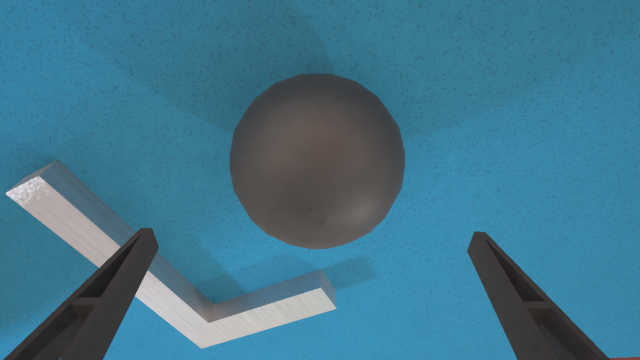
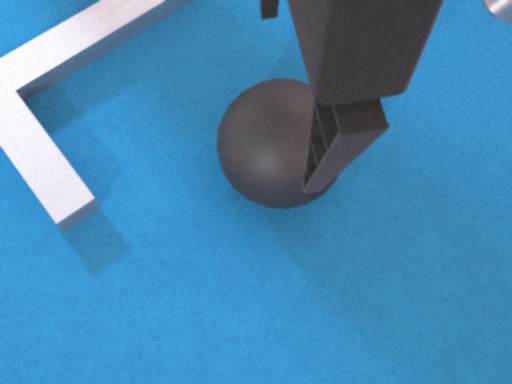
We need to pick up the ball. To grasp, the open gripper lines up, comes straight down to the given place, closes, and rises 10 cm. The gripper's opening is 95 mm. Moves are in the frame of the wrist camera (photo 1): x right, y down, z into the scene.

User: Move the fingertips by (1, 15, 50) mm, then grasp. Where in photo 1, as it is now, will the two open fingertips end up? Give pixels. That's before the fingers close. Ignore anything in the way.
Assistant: (212, 253) and (424, 255)

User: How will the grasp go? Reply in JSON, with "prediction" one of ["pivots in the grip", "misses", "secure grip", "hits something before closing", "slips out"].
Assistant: {"prediction": "misses"}

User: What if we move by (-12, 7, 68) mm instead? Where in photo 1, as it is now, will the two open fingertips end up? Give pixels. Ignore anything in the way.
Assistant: (197, 229) and (386, 231)
